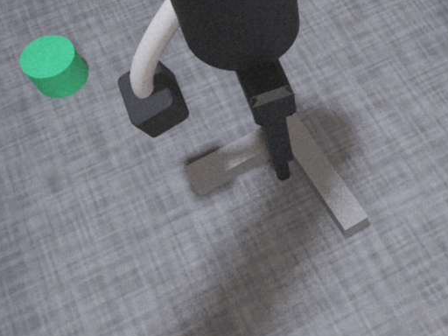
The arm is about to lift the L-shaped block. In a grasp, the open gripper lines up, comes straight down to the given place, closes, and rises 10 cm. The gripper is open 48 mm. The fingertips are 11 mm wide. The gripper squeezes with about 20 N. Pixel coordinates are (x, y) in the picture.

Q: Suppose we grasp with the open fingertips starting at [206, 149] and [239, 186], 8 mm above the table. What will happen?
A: It's held firmly, and lifts cleanly.
